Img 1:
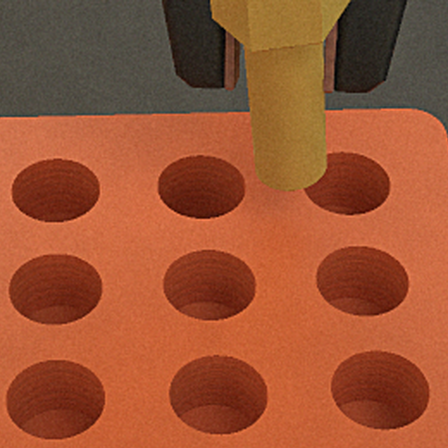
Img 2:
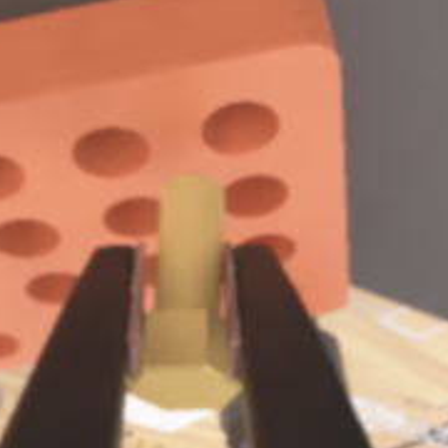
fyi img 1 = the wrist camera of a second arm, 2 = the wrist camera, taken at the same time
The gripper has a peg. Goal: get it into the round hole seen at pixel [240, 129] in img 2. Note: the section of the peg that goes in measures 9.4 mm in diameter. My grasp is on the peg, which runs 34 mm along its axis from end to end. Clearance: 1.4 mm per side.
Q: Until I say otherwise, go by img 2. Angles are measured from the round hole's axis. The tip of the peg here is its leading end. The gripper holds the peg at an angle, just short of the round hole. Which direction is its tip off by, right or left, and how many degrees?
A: Right, 8 degrees
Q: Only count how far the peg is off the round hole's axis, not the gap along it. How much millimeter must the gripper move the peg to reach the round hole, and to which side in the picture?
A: 8.3 mm to the right
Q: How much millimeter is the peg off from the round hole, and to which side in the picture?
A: 8.3 mm to the left
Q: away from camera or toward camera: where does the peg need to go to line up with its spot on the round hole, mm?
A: toward camera, 4.5 mm
